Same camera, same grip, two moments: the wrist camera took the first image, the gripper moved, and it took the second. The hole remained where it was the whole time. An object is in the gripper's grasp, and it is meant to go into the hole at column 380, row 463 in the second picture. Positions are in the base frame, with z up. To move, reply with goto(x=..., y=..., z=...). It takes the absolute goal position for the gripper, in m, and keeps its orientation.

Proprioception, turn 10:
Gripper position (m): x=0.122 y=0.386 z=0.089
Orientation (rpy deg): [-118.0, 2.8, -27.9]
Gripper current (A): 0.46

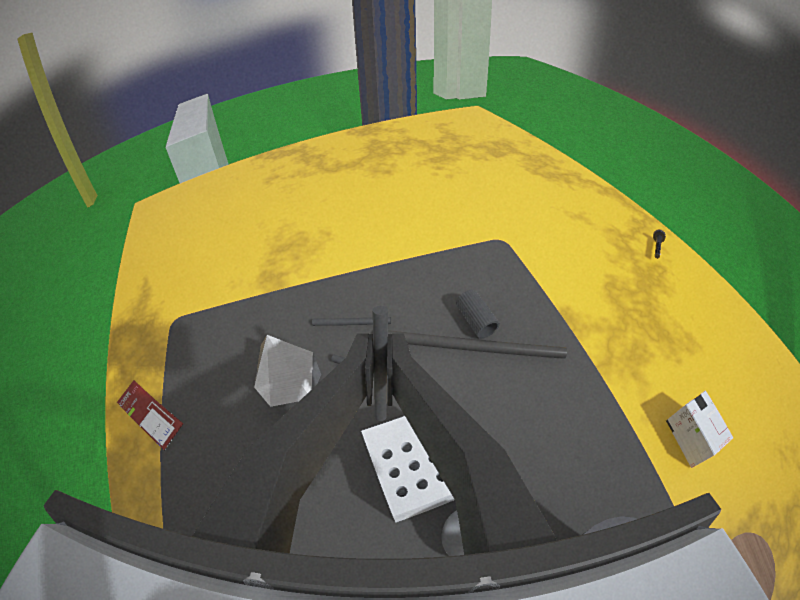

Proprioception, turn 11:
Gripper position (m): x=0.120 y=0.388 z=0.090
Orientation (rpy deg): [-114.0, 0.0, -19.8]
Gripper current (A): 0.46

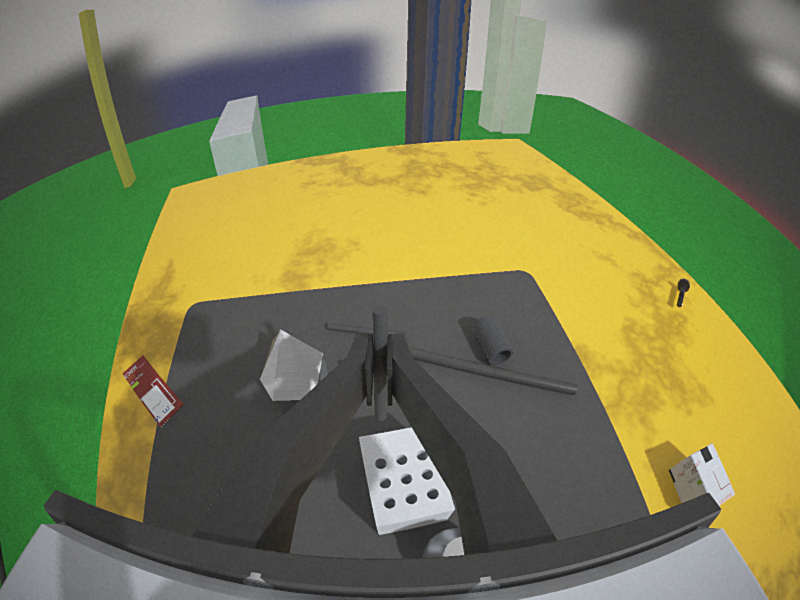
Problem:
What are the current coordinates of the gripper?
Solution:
x=0.120 y=0.388 z=0.090
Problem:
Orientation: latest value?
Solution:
[-114.0, 0.0, -19.8]
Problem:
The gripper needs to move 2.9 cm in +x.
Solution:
goto(x=0.149, y=0.388, z=0.090)
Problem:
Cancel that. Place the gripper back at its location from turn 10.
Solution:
goto(x=0.122, y=0.386, z=0.089)
